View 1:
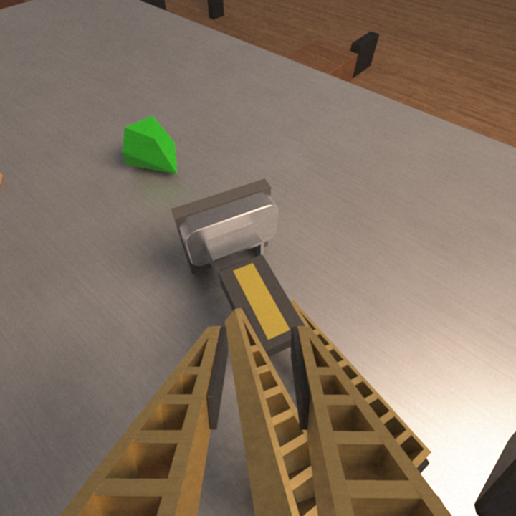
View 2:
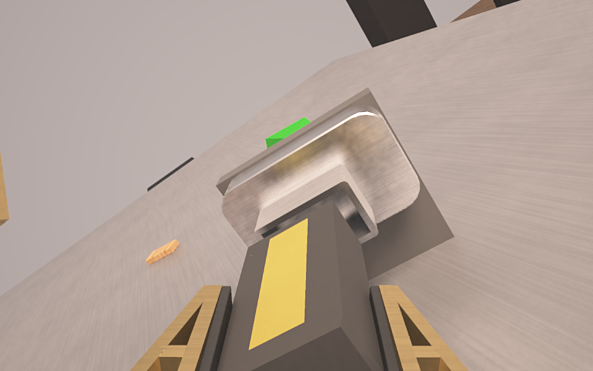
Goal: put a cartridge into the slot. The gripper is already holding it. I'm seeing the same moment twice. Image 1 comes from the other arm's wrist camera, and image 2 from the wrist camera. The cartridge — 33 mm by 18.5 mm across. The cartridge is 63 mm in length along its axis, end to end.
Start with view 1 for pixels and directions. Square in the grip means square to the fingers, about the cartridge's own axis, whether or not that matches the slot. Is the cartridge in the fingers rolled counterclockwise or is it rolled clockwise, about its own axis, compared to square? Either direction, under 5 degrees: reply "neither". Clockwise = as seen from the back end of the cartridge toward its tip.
Counterclockwise
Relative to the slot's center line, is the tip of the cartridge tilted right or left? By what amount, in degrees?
0 degrees
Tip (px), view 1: (240, 268)
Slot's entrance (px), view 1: (239, 260)
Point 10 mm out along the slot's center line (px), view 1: (245, 270)
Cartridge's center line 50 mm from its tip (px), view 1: (272, 329)
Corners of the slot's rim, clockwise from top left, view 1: (217, 260), (261, 244), (260, 259), (219, 275)
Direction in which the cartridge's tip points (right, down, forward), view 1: [-0.43, -0.75, 0.51]
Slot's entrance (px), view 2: (315, 233)
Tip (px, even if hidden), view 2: (304, 243)
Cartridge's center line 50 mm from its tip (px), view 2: (299, 342)
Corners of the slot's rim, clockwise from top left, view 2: (261, 234), (343, 188), (371, 231), (290, 275)
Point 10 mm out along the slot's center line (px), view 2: (315, 246)
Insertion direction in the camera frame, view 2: [0.03, -0.35, 0.93]
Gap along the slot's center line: 8.4 mm
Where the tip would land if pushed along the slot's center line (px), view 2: (304, 232)
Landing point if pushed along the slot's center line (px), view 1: (235, 259)
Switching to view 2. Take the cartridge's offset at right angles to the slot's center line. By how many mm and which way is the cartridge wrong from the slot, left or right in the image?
3.9 mm left
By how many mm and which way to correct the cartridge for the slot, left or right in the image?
3.9 mm right
